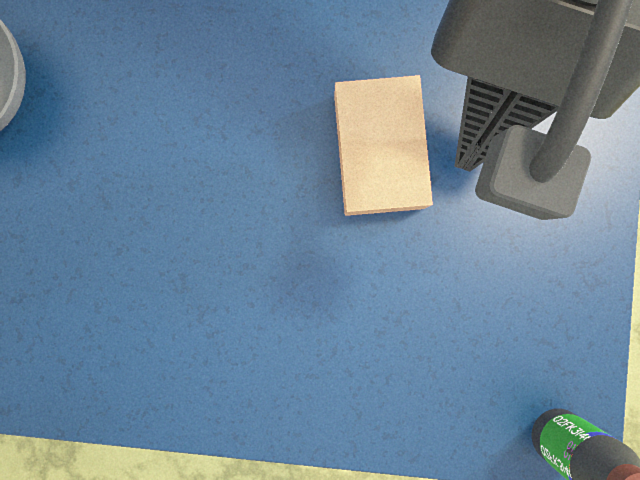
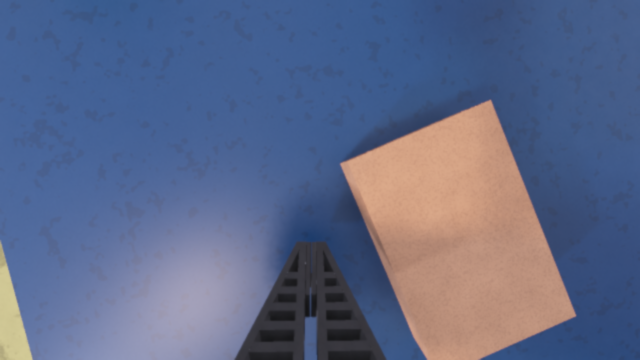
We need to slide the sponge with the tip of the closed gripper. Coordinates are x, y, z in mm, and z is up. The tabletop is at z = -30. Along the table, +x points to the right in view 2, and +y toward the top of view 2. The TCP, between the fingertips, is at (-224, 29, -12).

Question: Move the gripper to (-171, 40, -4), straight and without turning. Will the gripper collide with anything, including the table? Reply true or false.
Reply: true

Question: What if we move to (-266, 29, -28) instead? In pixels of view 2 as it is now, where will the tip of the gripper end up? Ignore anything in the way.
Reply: (233, 246)
